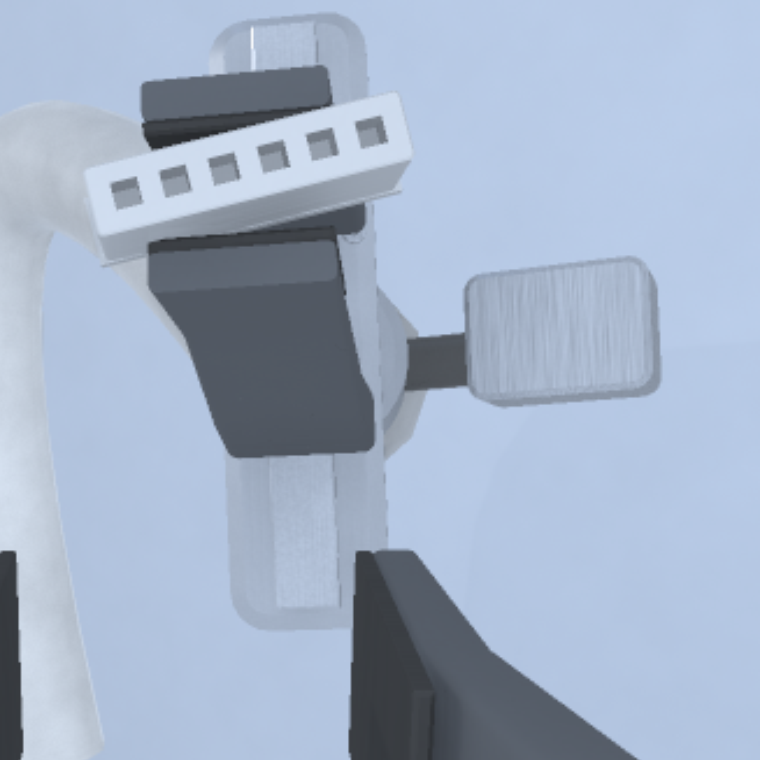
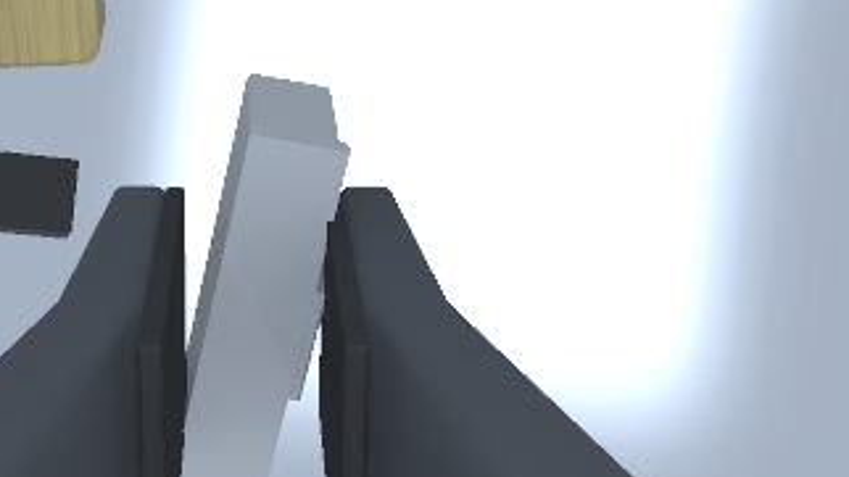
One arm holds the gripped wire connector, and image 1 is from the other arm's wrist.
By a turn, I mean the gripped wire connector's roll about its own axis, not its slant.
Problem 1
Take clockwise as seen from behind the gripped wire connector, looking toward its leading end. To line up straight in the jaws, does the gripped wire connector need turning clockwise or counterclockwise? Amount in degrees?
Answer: Counterclockwise, 12°
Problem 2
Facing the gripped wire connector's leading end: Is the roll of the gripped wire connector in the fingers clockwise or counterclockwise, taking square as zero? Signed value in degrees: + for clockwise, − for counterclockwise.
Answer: -12
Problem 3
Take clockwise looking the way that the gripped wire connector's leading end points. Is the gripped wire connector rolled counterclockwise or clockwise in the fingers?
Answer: Clockwise
